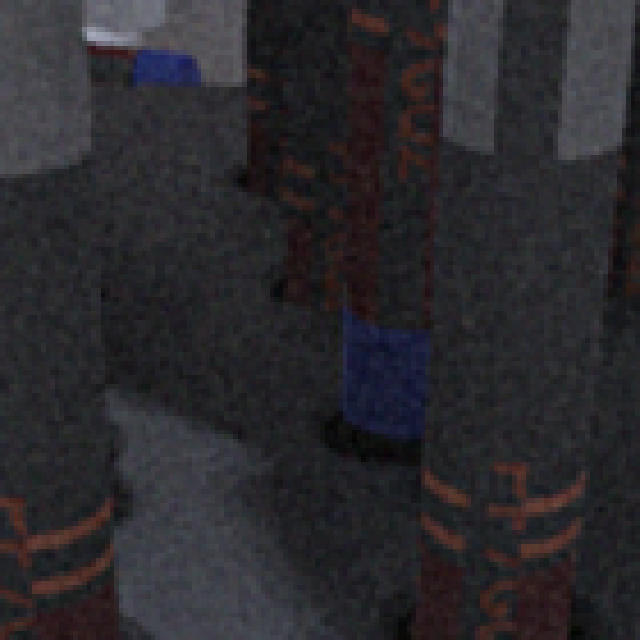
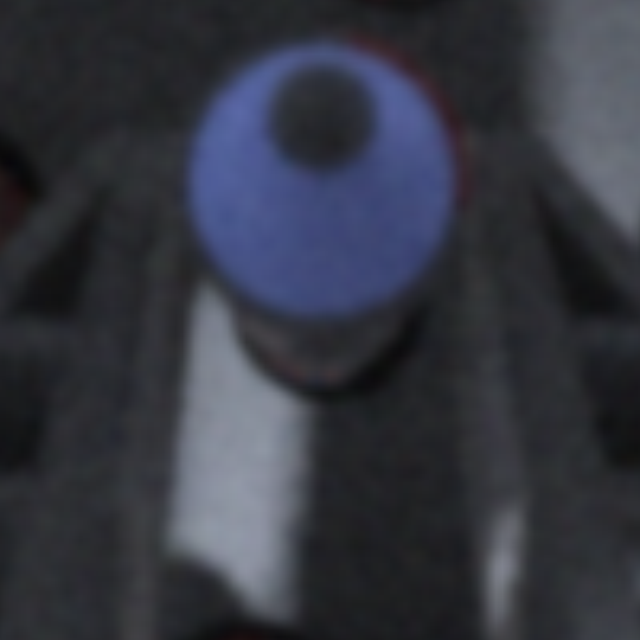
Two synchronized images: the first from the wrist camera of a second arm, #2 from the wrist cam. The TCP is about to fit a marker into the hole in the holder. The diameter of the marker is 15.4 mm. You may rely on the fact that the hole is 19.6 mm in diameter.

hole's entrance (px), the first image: [401, 422]
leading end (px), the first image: [403, 414]
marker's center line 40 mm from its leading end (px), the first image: [417, 94]
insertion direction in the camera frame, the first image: [-0.04, 0.85, 0.52]
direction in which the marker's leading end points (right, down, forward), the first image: [-0.04, 0.85, 0.52]
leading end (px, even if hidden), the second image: [320, 311]
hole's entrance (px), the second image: [328, 297]
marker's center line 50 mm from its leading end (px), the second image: [320, 279]
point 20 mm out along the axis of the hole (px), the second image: [329, 285]
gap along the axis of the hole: 0 mm
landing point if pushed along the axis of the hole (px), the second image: [320, 311]
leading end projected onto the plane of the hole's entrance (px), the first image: [403, 415]

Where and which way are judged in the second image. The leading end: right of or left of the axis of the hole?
left

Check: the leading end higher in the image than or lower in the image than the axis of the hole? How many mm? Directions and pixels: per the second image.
lower, 2 mm
